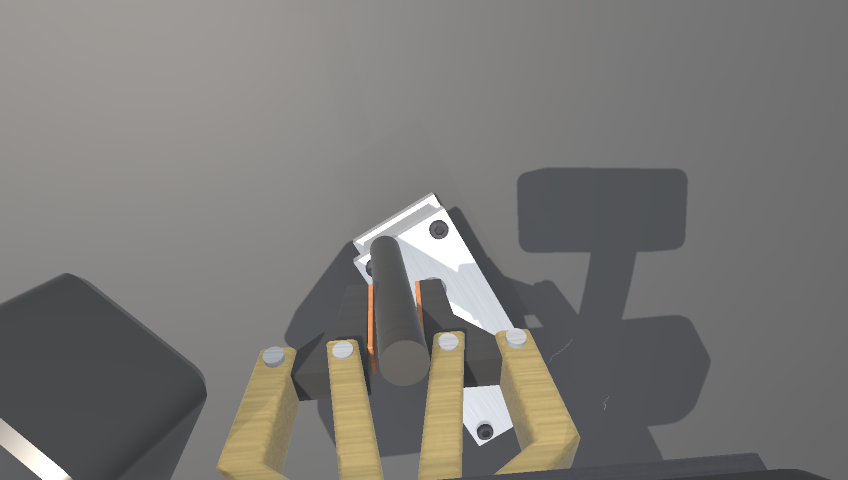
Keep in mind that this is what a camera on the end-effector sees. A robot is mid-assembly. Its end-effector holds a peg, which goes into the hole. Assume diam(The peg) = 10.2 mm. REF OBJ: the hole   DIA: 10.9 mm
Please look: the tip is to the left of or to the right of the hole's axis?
Left
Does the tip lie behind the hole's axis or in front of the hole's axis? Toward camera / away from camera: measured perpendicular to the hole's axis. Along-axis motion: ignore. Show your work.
Tip at (384, 250), hole at (432, 290)
Gap along the axis ≈ 6.7 mm
Pushed straight in, it lands at (383, 244)
Its miss has a component of 59.3 px toward the viewer
Scale that way ≈ 2.57 px/mm
Offset = 59.3 / 2.57 = 23.1 mm
Final answer: In front
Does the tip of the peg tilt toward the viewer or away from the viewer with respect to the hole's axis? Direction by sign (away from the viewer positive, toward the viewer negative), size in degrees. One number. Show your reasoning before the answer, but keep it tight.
If it were straight, the peg would be seen about 19° from end-on
It's seen about 17° from end-on
Its back end leans 19 - 17 = 2° toward the viewer, so its tip points away from the viewer
Final answer: 2
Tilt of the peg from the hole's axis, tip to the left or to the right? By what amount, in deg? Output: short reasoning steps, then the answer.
Tip at (384, 250)
50 mm back along its center line: (395, 309)
If it were straight, that would be at (398, 312)
The difference has a component of 1.8 px to the left
At about 4.01 px/mm, that's 1.8 / 4.01 = 0.4 mm
Its back end leans asin(0.4 / 50) = 0° that way
Final answer: 0°
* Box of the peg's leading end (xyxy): [369, 235, 399, 264]
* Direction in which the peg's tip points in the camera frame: [-0.12, -0.28, 0.95]
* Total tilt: 2°
